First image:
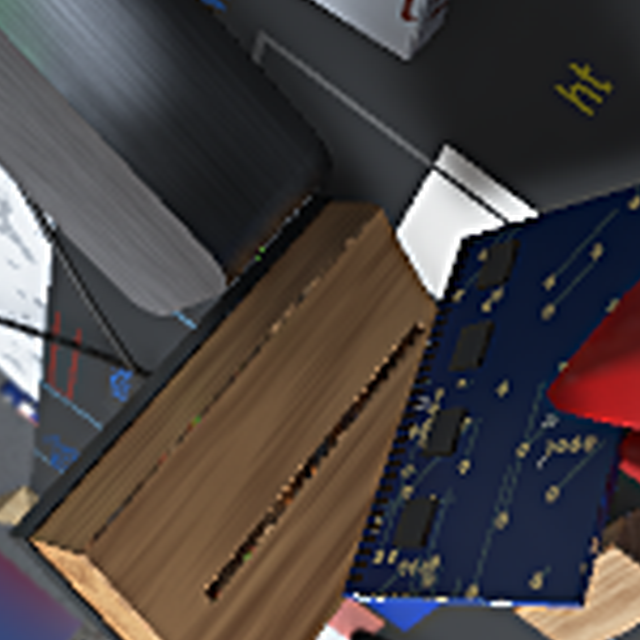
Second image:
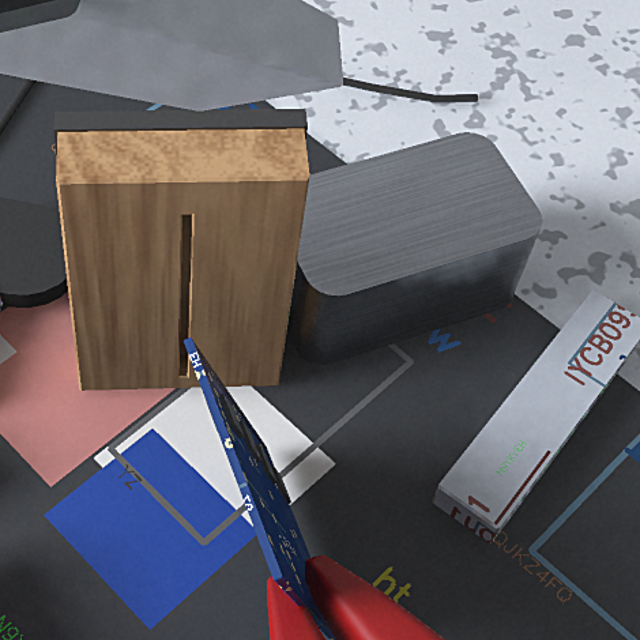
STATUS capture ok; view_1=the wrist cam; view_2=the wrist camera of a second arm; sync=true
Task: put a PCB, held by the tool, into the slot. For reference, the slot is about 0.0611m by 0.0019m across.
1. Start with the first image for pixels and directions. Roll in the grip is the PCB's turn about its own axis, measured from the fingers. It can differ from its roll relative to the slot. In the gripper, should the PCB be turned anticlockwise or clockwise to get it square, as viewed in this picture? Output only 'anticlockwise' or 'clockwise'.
clockwise
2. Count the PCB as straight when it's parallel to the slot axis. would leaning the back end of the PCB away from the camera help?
yes
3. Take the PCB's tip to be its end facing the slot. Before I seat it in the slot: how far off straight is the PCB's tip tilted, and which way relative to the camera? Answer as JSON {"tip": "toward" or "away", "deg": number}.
{"tip": "away", "deg": 12}
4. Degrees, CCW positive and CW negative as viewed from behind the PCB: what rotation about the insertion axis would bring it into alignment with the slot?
-19°
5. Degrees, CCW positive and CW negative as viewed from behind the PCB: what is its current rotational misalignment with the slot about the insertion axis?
19°
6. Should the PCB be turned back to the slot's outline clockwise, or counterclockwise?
clockwise
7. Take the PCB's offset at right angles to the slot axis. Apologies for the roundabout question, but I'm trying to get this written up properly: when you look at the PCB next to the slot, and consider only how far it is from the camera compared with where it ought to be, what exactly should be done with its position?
Move it farther from the camera
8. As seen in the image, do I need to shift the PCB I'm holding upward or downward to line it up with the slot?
downward
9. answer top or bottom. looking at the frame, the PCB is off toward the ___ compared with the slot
top
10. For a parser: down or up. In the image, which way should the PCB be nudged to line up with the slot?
down
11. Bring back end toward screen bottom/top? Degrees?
Toward screen bottom, 10°
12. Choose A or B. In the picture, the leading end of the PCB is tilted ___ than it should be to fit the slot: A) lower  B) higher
A
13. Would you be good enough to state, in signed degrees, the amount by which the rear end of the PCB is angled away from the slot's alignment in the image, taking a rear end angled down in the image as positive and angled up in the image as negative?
-10°
